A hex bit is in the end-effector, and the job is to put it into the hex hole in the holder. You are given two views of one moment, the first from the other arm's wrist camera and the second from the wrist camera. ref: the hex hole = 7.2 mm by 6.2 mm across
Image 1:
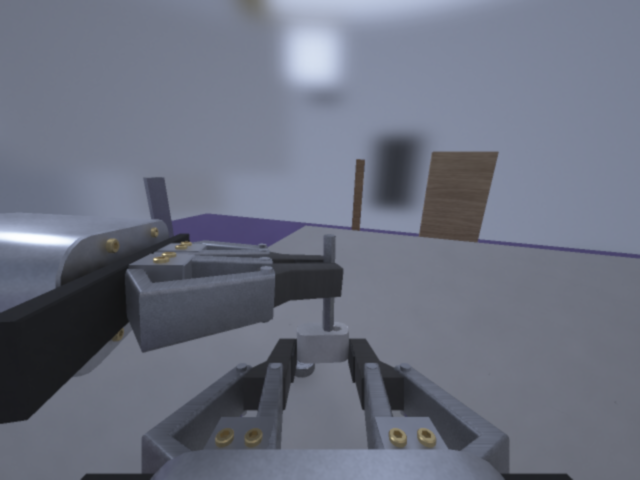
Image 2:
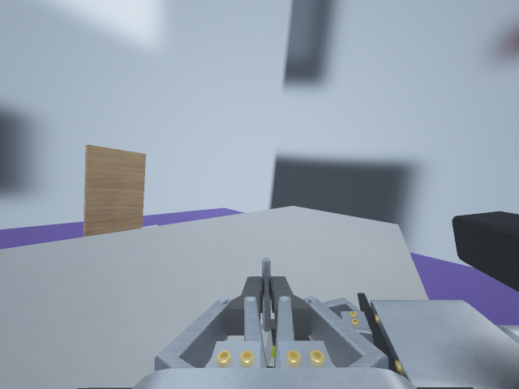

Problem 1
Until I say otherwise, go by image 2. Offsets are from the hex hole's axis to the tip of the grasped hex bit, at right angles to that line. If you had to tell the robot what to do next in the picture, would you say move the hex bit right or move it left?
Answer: I'd say move it left.
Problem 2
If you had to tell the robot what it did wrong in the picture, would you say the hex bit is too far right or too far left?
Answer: I'd say it's too far right.
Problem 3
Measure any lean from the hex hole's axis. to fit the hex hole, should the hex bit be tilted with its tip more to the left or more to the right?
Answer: right
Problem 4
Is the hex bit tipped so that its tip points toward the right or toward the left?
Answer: Its tip points toward the left.
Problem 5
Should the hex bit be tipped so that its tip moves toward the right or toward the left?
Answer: Its tip should move toward the right.
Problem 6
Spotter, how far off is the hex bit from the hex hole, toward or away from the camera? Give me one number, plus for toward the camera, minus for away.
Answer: +7.0 mm
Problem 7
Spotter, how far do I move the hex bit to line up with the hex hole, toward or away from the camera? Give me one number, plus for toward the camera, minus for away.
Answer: -7.0 mm
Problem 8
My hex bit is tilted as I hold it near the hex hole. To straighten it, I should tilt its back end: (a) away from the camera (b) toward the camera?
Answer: a
